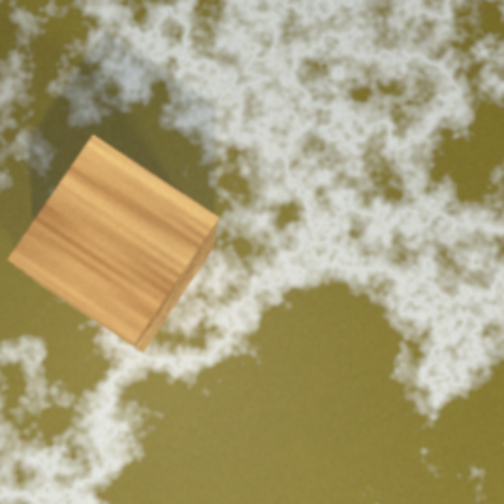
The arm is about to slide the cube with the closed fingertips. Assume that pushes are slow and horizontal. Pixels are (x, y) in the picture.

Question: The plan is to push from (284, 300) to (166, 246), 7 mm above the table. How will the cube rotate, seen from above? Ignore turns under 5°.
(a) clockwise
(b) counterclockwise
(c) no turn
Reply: b
